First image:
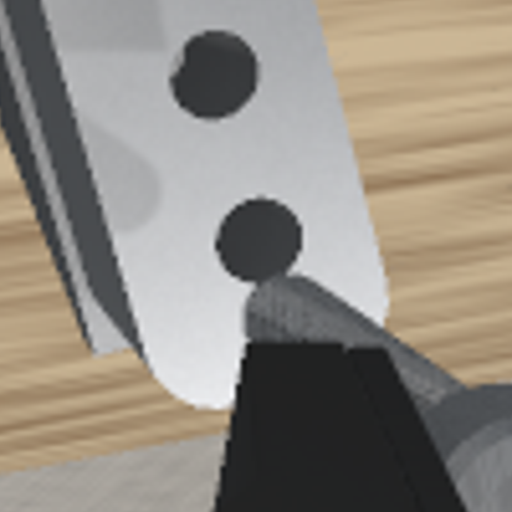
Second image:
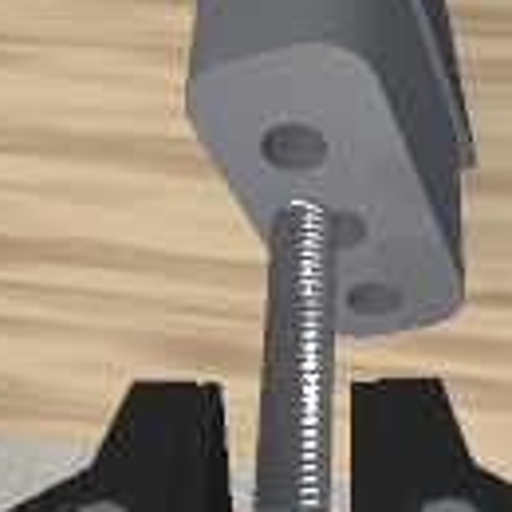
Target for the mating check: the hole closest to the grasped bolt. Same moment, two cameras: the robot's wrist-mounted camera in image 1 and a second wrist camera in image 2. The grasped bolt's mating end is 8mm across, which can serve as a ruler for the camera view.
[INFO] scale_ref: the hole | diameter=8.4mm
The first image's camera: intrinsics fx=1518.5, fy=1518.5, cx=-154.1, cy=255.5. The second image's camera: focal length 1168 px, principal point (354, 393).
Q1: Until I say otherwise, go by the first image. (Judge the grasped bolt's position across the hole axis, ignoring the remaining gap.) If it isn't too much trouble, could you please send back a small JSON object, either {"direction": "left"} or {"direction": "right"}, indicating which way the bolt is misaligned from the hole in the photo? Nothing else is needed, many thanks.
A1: {"direction": "left"}

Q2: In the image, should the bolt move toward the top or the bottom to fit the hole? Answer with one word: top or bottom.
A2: top

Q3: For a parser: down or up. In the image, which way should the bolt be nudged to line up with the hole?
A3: up
